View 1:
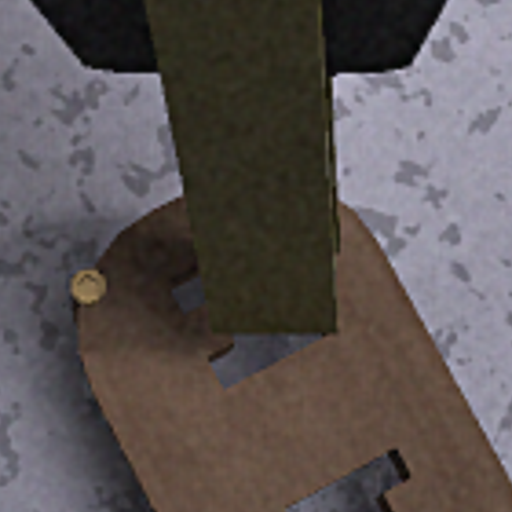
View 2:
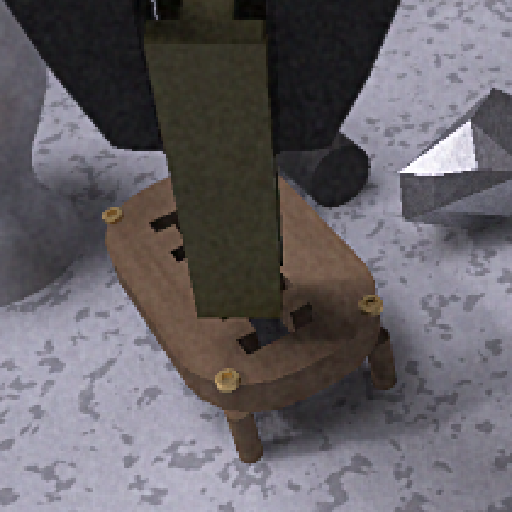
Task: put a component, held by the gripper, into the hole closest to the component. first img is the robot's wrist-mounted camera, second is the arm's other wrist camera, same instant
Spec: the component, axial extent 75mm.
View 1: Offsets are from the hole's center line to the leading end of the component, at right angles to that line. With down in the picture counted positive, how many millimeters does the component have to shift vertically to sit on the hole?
1.6 mm
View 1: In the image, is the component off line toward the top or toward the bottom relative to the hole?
Toward the top
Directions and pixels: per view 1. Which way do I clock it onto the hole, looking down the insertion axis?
Counterclockwise
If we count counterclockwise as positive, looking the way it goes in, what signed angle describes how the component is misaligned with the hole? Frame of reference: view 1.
-31°
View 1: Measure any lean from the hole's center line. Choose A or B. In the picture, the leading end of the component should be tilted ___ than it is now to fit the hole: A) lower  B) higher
B
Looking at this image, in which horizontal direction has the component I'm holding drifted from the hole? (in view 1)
To the right.
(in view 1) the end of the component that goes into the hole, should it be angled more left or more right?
left
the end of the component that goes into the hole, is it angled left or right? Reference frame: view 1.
right
